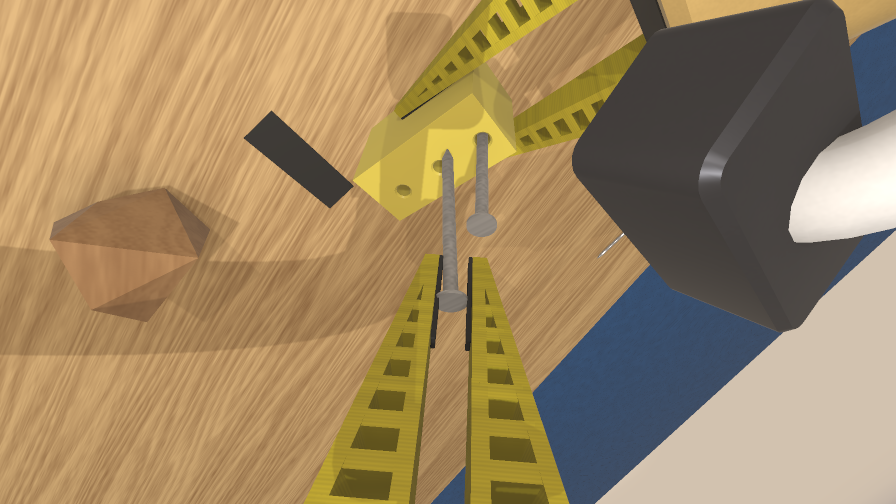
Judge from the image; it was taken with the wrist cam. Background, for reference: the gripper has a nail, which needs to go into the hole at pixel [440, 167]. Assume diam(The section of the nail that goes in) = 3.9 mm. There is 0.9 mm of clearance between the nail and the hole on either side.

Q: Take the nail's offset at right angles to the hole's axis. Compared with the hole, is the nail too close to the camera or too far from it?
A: Too close
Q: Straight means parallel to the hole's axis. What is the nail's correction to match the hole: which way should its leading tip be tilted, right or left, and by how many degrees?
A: Right, 5 degrees
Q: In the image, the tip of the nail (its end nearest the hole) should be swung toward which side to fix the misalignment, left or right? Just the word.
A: right
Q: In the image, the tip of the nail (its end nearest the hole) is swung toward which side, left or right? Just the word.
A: left
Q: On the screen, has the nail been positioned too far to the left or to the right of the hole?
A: It has been positioned too far to the right.
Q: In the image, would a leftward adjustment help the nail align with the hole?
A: Yes
